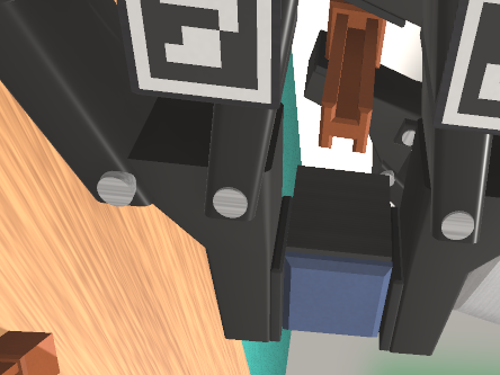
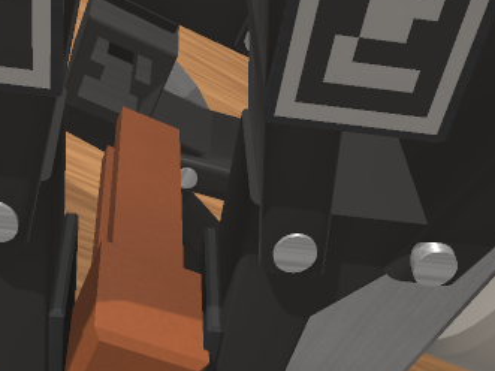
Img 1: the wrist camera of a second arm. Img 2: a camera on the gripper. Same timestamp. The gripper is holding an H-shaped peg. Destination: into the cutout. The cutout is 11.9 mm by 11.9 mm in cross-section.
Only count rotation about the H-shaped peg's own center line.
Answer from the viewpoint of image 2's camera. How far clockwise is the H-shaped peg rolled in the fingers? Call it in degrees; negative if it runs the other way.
16
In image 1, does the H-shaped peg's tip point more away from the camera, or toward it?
toward
